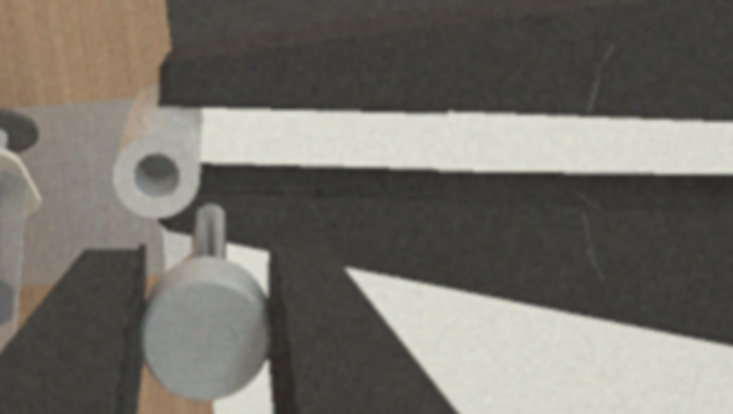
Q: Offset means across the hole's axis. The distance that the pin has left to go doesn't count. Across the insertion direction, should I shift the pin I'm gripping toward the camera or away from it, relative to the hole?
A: I should shift it toward the camera.
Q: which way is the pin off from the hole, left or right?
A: right
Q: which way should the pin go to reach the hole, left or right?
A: left
